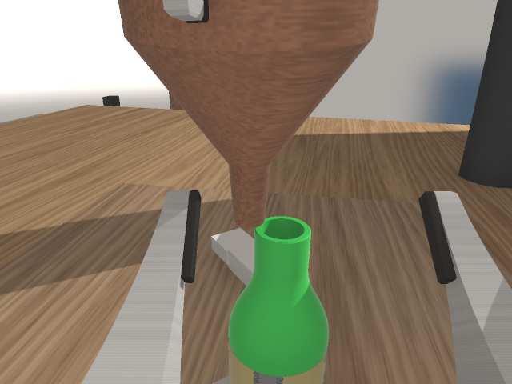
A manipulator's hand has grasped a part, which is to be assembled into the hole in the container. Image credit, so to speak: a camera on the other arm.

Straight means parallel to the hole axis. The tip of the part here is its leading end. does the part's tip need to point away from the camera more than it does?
no
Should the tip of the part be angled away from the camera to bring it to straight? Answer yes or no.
no
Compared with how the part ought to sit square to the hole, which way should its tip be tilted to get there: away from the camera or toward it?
Toward it
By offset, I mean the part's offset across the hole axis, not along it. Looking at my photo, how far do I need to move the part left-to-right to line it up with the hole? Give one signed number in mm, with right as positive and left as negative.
+11.9 mm
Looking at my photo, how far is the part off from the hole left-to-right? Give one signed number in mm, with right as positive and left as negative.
-11.9 mm
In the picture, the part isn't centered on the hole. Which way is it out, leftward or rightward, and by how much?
Leftward, 11.9 mm
